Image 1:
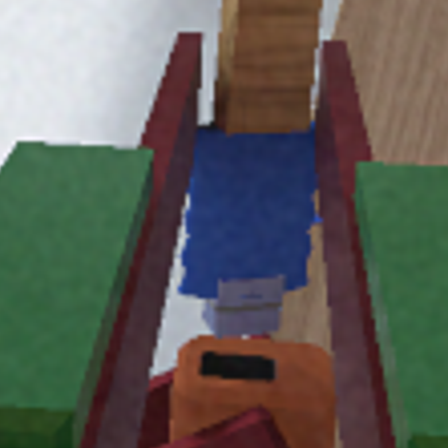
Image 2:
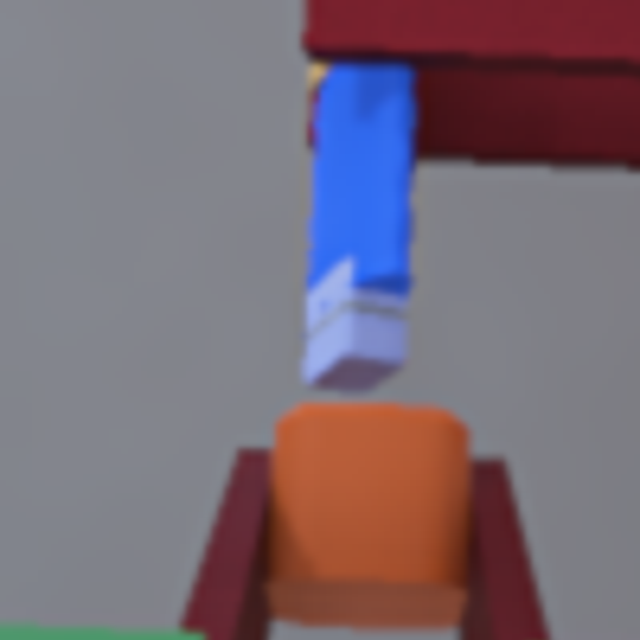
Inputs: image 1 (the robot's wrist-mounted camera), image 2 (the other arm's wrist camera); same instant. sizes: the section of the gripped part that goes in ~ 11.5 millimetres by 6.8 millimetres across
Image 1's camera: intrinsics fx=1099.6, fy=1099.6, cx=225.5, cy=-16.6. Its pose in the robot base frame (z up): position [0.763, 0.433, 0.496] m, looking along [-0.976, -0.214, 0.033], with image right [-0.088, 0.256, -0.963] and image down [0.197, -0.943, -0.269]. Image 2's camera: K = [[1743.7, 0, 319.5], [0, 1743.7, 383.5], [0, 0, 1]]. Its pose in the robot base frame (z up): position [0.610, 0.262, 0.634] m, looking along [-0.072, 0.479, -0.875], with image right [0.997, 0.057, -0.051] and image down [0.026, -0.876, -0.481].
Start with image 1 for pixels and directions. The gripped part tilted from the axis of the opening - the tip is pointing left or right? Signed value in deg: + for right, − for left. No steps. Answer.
-1.1
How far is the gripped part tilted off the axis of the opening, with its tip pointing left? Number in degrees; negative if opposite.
1.1
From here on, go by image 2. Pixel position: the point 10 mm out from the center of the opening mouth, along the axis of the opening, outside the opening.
(390, 332)
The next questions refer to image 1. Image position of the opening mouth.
(237, 366)
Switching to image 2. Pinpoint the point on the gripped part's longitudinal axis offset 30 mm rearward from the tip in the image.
(363, 101)
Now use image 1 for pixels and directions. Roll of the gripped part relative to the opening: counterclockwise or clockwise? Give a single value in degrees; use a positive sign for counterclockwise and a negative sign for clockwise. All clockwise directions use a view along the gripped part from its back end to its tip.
21.9
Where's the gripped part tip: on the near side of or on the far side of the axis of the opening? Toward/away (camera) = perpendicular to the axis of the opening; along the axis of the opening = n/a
Far side
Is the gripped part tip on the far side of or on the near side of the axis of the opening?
Far side
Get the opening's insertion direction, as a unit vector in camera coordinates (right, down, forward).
[-0.07, 0.98, 0.20]
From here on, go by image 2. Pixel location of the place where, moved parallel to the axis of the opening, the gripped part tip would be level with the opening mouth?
(352, 428)
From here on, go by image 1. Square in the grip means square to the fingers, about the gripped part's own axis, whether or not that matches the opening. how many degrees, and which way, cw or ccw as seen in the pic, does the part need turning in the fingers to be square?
21.9° cw
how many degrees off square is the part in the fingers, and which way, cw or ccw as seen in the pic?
21.9° ccw
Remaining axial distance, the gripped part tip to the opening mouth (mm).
5.3 mm
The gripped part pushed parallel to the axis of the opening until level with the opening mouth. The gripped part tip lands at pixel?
(238, 355)
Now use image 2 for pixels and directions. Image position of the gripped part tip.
(354, 375)
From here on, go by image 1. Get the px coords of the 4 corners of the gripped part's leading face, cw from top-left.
(202, 318), (264, 312), (279, 332), (215, 338)
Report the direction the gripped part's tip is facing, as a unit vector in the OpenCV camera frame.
[-0.09, 0.98, 0.20]
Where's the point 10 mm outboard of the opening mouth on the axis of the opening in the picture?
(242, 308)
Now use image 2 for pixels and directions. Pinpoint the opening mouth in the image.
(386, 429)
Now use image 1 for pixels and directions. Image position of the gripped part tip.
(240, 325)
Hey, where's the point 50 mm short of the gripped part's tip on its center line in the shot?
(269, 23)
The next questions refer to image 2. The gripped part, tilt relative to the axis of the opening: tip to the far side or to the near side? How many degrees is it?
Near side, 1.1°
